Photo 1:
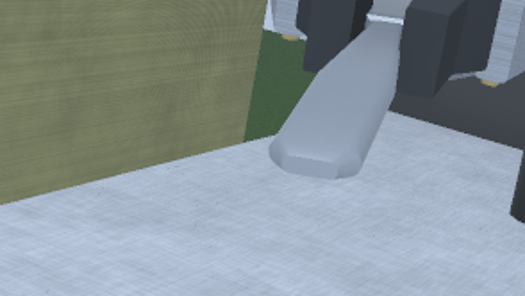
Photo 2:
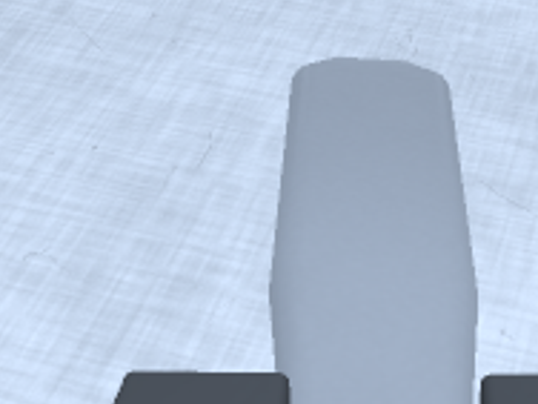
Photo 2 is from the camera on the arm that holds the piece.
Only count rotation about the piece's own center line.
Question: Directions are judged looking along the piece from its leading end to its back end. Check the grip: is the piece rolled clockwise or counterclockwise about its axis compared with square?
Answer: counterclockwise
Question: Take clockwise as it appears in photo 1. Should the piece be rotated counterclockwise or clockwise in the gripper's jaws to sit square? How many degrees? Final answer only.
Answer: clockwise, 4°
